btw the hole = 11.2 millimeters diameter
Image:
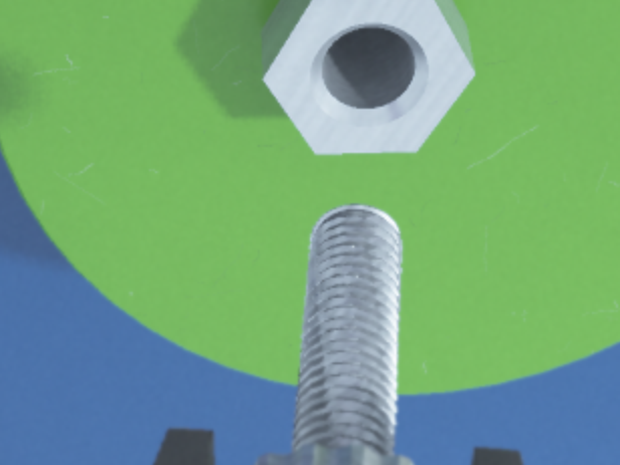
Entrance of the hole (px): x=369, y=76
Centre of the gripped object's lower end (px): x=356, y=238
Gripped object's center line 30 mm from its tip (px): x=343, y=442
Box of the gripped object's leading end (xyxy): [312, 202, 400, 272]
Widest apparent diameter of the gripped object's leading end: 88 px
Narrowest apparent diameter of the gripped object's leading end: 70 px
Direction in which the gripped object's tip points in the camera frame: [0.06, -0.80, 0.60]
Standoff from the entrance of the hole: 27 mm
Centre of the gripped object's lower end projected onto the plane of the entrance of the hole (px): x=342, y=84

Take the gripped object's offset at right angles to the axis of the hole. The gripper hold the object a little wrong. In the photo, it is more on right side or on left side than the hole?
Left side

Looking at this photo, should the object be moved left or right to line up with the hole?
It should be moved right.

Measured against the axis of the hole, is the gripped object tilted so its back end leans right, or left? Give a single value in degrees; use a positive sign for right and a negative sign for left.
-6

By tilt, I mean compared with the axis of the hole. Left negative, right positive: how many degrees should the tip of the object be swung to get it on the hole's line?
-6°

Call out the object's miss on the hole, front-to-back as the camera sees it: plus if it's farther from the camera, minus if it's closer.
+1 mm

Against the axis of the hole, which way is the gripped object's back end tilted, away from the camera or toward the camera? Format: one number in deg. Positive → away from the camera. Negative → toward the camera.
-3

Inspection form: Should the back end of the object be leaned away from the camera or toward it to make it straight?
The back end should be leaned 3° away from the camera.
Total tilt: 6°
